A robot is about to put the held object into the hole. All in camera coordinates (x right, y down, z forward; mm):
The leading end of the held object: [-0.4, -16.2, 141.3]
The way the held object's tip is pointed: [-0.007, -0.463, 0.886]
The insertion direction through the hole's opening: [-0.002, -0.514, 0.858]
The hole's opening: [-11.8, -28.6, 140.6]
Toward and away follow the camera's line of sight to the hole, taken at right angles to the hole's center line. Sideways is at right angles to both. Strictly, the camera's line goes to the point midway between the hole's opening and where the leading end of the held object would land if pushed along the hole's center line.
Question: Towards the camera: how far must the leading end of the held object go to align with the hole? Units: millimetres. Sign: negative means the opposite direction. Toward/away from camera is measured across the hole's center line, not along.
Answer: 9.7

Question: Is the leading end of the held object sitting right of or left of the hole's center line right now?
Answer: right

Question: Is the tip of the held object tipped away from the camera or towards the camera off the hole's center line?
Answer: away
